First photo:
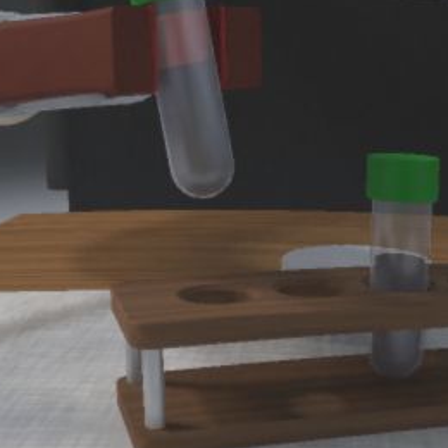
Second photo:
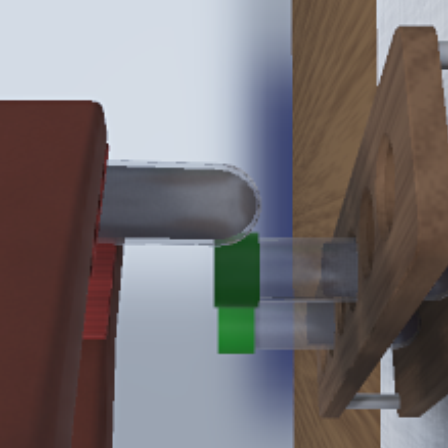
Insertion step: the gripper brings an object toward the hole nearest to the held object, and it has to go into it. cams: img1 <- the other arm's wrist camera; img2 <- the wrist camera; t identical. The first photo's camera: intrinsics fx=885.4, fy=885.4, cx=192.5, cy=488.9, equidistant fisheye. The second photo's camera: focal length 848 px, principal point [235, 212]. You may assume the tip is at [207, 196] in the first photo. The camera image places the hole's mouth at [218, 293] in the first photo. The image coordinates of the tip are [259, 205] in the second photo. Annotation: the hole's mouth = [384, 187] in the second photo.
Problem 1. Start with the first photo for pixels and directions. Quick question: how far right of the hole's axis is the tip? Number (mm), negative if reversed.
-2.0

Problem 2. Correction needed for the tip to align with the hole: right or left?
Right

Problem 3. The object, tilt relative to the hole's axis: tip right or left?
Right

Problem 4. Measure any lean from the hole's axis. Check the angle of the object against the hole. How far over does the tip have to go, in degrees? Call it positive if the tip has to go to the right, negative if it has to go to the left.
-9°

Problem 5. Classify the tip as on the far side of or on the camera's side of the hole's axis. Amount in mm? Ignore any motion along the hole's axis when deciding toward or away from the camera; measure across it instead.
Far side, 4.0 mm

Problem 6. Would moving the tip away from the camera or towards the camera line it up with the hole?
Towards

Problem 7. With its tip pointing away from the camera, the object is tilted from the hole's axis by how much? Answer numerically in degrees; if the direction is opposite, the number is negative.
0
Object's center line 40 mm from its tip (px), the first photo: [178, 39]
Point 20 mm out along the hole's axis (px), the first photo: [216, 215]
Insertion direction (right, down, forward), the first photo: [0.03, 0.89, 0.45]
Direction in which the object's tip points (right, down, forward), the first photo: [0.18, 0.88, 0.44]
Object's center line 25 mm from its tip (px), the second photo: [126, 202]
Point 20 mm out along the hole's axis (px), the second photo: [281, 187]
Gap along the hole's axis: 24.2 mm
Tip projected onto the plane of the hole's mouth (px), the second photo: [387, 205]
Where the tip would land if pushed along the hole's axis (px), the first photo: [209, 289]

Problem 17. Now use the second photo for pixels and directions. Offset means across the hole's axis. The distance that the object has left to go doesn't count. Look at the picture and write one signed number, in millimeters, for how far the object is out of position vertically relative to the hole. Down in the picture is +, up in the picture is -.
+3.5 mm

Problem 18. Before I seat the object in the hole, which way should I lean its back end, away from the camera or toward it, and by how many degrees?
Away from the camera, by 9 degrees.

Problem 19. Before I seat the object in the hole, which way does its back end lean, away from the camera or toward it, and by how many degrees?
Toward the camera, by 9 degrees.
